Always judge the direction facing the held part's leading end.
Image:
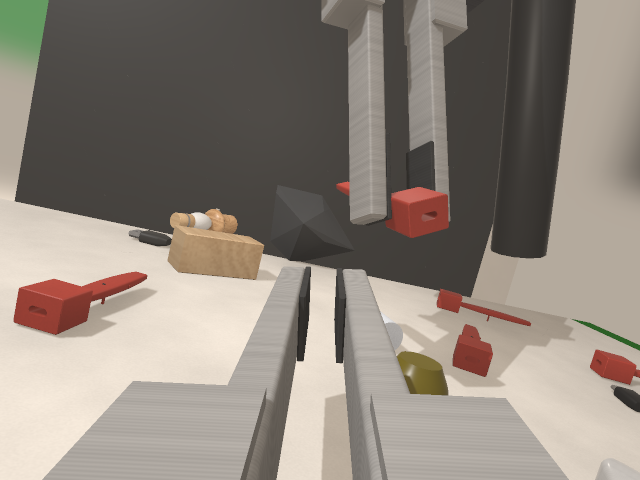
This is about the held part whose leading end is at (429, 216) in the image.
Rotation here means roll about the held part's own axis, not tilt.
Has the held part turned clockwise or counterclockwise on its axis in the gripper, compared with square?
Counterclockwise
